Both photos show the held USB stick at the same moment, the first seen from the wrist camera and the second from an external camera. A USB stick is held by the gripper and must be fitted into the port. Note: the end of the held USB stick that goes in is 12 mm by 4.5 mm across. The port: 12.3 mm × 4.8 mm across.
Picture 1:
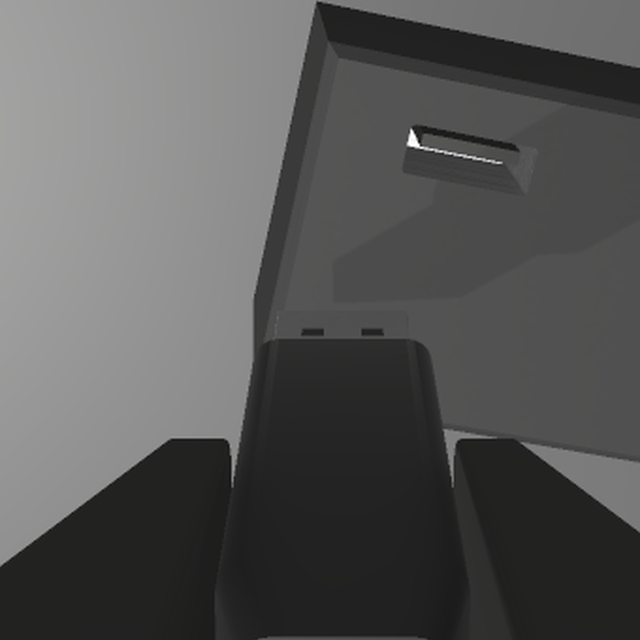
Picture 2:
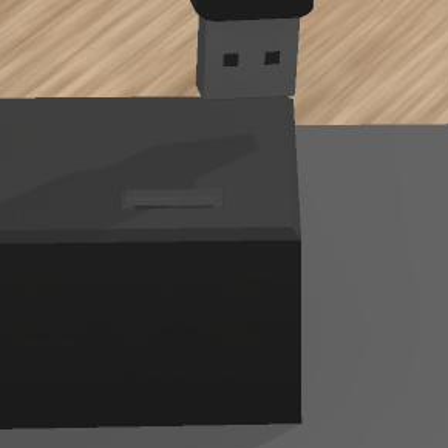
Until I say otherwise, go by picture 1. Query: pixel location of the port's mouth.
(469, 160)
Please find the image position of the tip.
(342, 332)
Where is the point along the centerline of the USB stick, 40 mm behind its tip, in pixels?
(342, 562)
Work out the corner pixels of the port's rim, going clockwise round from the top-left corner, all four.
(412, 123), (538, 148), (526, 196), (400, 172)
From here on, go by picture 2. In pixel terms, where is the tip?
(245, 91)
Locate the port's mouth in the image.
(173, 198)
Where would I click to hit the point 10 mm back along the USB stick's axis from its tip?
(249, 19)
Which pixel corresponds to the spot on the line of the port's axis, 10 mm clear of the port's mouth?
(171, 126)
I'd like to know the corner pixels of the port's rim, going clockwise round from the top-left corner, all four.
(123, 189), (224, 188), (224, 208), (122, 209)
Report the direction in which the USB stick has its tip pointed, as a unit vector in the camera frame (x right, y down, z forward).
[-0.09, 0.84, 0.54]
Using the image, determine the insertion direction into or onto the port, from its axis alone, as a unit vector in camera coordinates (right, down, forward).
[-0.03, 0.84, 0.55]
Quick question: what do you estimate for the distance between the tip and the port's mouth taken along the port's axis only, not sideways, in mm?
5.8 mm
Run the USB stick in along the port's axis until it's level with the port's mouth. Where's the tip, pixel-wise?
(245, 131)
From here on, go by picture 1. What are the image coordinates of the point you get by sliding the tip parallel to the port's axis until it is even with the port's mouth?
(338, 309)
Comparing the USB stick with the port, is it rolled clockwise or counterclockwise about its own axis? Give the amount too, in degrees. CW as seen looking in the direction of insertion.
Counterclockwise, 12°
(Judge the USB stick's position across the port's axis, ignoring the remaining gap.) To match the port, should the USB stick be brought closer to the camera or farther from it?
Closer
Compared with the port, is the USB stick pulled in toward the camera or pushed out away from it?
Pushed out
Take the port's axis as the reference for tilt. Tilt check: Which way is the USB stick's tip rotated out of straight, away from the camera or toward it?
The tip is rotated 2° away from the camera.
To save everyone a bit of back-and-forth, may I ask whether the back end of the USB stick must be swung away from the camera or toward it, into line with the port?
Away
